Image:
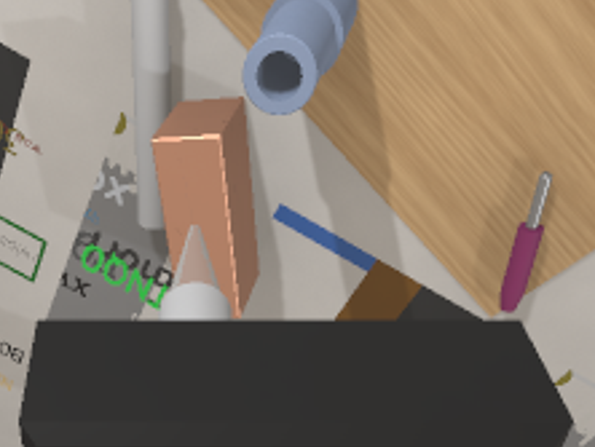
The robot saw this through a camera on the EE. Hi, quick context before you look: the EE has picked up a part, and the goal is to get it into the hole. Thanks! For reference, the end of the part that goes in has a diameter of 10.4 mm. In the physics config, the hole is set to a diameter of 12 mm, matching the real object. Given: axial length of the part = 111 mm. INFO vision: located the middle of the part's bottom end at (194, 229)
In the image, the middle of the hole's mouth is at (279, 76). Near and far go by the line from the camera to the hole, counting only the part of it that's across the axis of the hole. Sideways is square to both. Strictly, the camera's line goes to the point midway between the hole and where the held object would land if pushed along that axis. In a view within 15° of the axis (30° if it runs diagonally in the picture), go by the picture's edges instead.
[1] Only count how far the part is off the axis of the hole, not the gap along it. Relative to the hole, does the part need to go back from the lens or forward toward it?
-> Forward toward the lens, 1.1 mm.

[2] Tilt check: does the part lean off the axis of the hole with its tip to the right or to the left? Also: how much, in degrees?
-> 12.5° left

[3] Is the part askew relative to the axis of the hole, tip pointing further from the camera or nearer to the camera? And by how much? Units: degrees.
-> 8.5° further

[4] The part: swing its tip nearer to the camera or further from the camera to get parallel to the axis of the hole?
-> nearer
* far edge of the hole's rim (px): (267, 97)
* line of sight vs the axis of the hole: 20.0°
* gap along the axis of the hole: 84.1 mm
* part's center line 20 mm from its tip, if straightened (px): (166, 281)
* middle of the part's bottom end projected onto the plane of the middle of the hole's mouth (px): (278, 81)
